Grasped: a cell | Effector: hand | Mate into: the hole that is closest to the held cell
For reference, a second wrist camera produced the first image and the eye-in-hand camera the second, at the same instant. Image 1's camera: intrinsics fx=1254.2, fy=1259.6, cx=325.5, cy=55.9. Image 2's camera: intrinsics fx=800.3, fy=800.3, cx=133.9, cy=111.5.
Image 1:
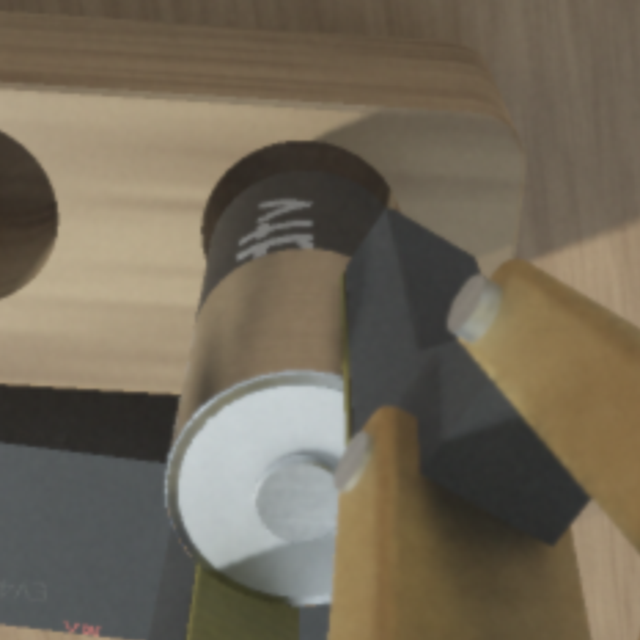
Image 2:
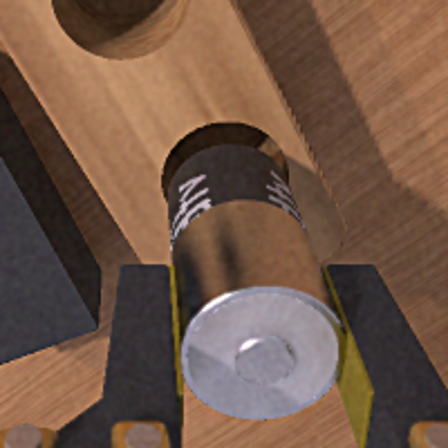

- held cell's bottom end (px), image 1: (306, 260)
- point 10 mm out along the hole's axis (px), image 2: (230, 202)
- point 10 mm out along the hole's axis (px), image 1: (301, 267)
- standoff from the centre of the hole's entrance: 7 mm
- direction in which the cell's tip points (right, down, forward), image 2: [0.00, -0.39, 0.92]

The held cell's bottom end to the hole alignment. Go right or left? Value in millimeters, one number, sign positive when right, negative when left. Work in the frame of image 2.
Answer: 0

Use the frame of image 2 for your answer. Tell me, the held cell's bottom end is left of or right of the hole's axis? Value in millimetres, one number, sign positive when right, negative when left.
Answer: 0
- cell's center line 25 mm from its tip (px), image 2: (242, 265)

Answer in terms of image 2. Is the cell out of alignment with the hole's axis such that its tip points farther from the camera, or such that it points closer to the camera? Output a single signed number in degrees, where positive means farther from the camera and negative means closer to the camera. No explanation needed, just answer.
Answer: 0
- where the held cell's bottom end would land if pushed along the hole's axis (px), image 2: (224, 183)
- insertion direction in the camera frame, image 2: [0.00, -0.39, 0.92]
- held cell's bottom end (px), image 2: (228, 198)
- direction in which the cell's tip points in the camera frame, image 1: [0.00, -0.29, 0.96]
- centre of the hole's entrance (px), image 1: (302, 235)
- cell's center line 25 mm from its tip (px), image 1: (304, 357)
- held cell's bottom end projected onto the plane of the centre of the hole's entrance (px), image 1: (307, 238)
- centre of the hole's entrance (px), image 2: (225, 179)
